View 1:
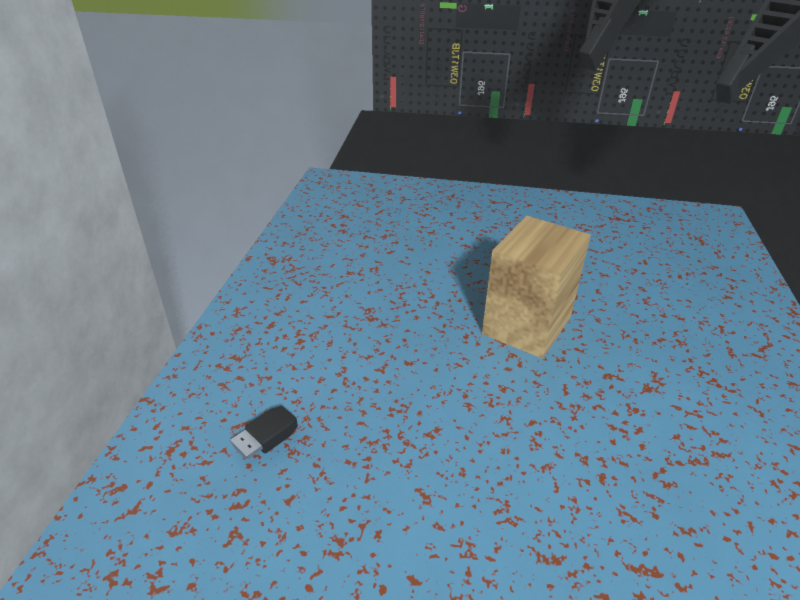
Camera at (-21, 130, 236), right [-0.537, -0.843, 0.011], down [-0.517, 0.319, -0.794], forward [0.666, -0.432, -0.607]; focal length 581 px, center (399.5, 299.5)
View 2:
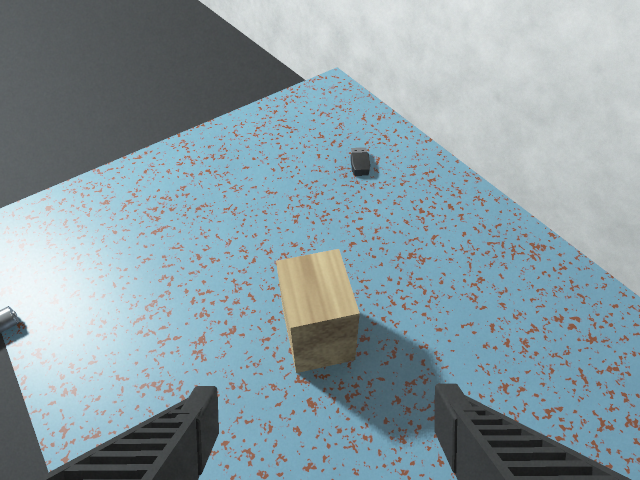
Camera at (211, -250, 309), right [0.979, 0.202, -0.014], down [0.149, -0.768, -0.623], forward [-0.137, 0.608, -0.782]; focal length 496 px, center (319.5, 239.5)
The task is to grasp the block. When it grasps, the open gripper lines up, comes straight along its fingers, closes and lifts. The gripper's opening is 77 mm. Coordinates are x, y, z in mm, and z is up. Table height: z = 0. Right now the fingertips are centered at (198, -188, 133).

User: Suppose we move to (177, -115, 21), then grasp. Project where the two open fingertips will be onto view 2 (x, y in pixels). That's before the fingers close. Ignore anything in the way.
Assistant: (255, 353) and (378, 352)

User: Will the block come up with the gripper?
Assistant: Yes.

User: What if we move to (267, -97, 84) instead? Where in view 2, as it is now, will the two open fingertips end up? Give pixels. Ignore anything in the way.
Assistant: (414, 299) and (561, 298)

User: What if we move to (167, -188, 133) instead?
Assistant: (136, 393) and (346, 391)
